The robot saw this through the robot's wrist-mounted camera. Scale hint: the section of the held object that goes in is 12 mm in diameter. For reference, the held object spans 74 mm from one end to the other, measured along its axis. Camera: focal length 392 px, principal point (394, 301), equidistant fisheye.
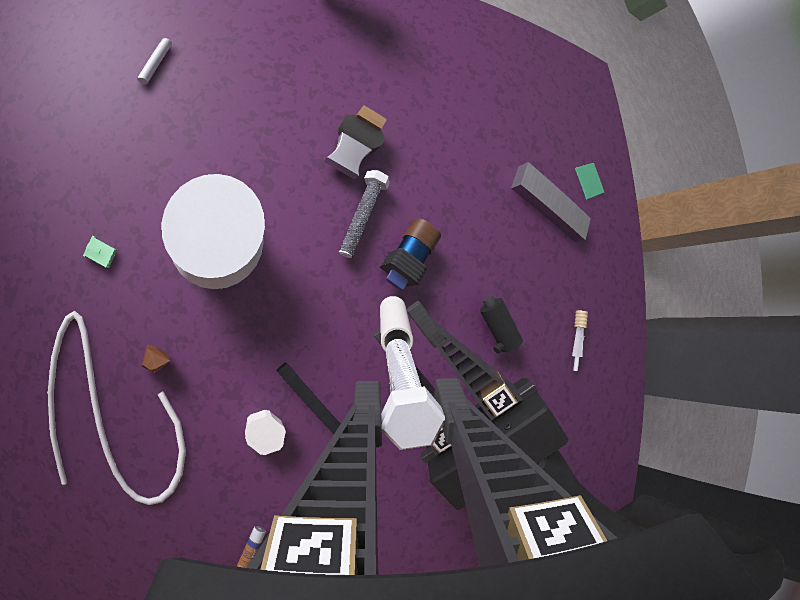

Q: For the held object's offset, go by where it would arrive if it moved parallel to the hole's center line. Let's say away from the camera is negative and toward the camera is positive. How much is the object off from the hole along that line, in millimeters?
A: -2 mm
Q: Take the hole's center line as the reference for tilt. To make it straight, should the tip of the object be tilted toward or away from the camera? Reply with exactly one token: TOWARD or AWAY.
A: TOWARD
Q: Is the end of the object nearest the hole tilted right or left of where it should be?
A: left
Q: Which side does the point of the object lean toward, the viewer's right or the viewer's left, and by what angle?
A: The viewer's left, 2°
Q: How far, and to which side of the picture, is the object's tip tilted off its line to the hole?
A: 2° to the left
